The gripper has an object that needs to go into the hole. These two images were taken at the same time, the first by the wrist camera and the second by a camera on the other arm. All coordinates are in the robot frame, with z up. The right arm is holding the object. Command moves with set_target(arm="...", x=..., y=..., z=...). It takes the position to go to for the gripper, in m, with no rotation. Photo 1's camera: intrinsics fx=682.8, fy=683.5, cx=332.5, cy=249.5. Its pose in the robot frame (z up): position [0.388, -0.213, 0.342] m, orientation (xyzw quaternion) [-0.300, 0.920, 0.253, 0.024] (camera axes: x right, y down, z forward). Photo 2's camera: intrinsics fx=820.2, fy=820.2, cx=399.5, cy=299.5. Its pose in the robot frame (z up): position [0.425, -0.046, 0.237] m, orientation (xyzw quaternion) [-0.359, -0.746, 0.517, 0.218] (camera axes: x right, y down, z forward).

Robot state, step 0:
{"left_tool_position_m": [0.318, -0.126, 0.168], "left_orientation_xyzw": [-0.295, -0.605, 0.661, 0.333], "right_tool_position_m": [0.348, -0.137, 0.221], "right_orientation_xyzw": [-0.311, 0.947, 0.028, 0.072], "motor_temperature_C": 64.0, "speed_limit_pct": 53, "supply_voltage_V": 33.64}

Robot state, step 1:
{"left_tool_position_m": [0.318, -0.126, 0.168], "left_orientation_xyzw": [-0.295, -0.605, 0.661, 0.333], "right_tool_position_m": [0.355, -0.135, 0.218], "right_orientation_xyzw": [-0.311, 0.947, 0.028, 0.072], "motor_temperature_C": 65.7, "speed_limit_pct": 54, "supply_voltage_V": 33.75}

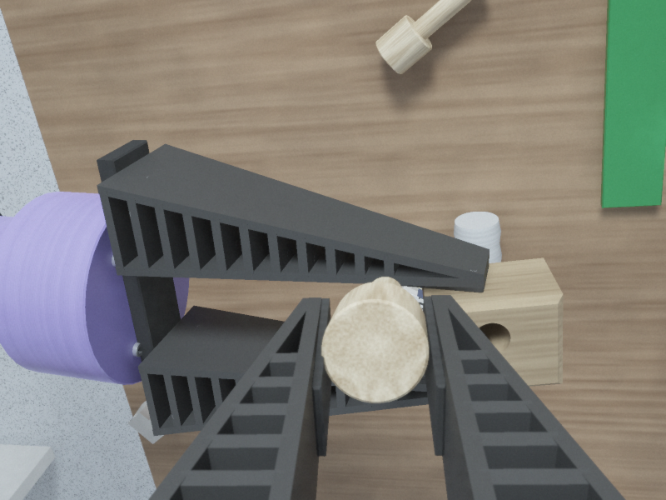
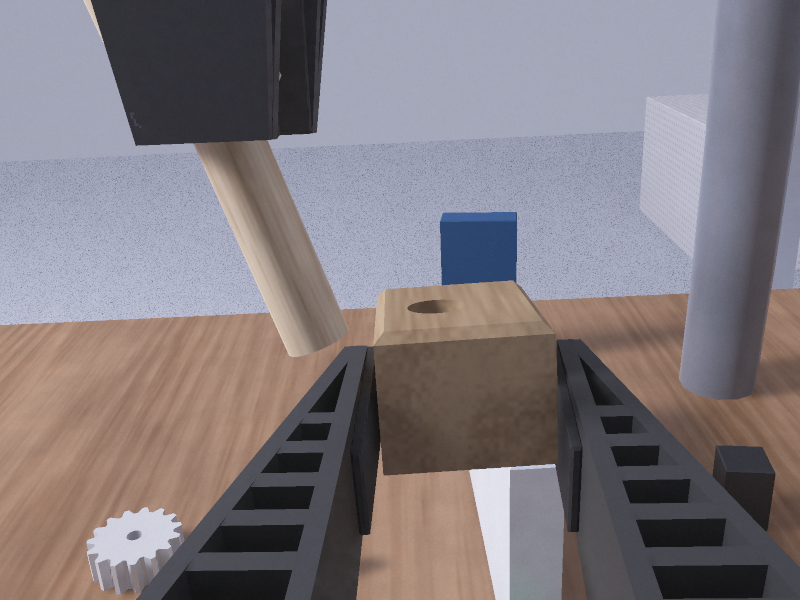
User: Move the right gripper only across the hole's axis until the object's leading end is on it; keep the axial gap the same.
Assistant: set_target(arm="right", x=0.323, y=-0.139, z=0.214)

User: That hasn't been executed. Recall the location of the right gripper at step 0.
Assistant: [0.348, -0.137, 0.221]
